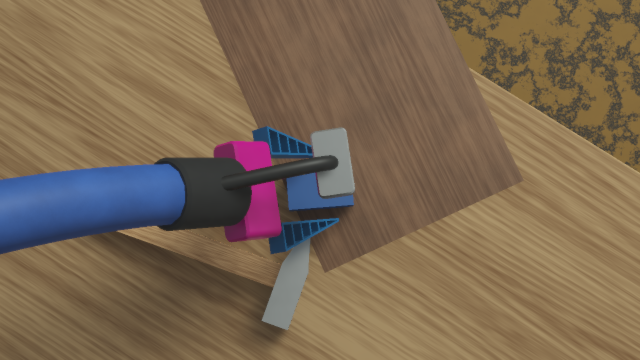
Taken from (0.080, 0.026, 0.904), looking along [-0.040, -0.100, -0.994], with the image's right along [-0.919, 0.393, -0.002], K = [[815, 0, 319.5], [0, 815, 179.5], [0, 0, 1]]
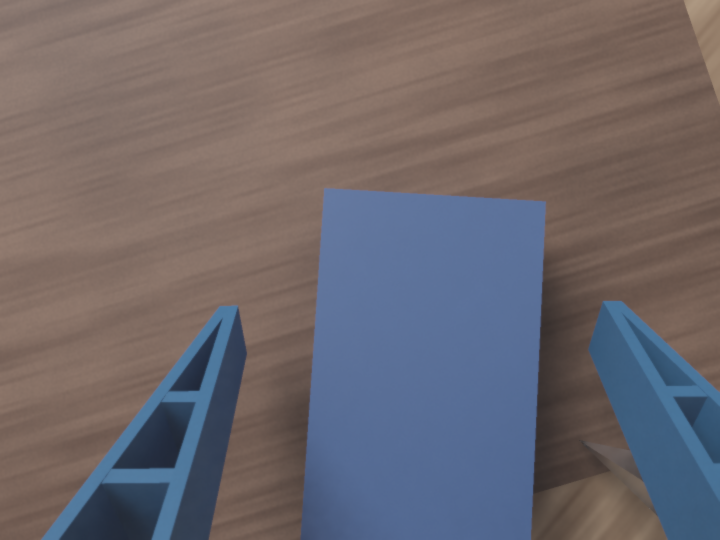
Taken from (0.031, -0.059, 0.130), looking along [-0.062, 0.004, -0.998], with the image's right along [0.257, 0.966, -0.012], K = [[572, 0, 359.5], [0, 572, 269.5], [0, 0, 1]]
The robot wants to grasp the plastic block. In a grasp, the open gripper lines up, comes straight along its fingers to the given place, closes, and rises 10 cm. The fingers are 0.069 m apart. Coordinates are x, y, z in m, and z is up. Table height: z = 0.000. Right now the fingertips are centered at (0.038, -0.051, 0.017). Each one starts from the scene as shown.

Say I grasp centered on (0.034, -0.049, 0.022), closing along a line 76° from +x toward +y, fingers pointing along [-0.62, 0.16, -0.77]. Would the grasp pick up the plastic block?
Yes.

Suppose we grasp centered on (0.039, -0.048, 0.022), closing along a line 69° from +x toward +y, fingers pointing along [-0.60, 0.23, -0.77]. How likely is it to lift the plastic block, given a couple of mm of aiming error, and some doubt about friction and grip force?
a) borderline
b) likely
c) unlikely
b

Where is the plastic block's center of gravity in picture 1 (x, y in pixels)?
(319, 189)
